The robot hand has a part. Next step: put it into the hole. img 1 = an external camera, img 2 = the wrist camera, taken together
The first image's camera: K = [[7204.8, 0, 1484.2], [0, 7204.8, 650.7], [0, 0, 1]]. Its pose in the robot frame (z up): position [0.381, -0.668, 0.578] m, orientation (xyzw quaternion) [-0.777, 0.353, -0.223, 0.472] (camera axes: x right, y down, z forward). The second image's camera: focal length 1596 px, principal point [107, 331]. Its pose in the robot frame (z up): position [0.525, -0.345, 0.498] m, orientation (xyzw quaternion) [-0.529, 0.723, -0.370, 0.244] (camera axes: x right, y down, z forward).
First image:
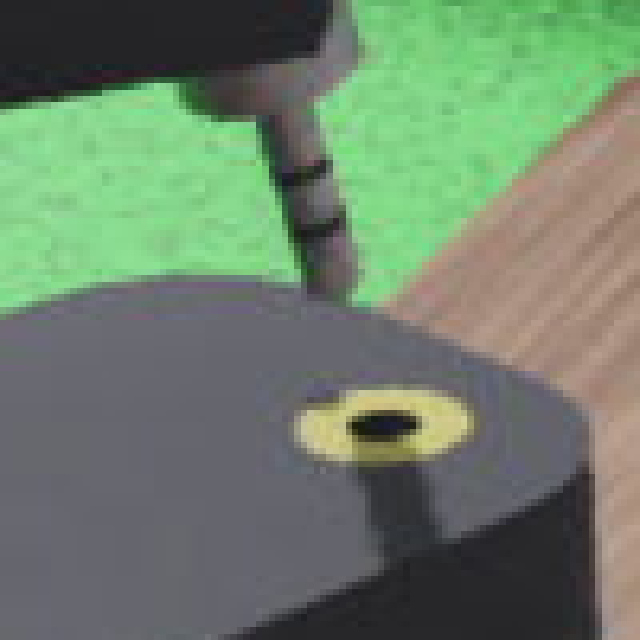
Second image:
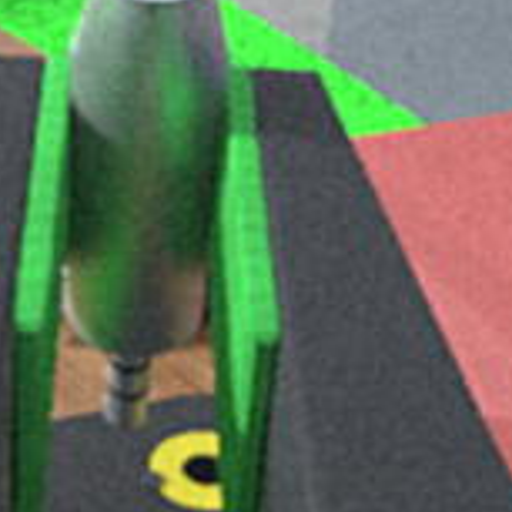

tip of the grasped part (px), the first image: [337, 290]
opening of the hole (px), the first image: [383, 426]
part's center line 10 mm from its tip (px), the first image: [290, 135]
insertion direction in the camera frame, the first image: [-0.01, 0.89, 0.46]
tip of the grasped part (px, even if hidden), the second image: [126, 416]
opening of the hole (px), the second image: [205, 470]
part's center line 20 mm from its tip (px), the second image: [137, 252]
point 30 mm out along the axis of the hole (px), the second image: [236, 170]
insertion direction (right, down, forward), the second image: [-0.04, 0.79, 0.61]
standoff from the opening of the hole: 5.3 mm
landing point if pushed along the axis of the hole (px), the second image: [123, 463]
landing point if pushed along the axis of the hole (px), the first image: [342, 376]
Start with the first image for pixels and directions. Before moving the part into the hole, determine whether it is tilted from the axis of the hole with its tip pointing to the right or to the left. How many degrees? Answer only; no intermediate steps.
right, 12 deg
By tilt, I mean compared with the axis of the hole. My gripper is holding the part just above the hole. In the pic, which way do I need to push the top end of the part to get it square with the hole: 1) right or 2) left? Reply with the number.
1
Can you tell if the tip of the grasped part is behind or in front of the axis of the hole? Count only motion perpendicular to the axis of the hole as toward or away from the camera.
behind
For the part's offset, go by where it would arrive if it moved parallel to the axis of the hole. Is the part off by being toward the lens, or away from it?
Away from the lens, 6.8 mm.
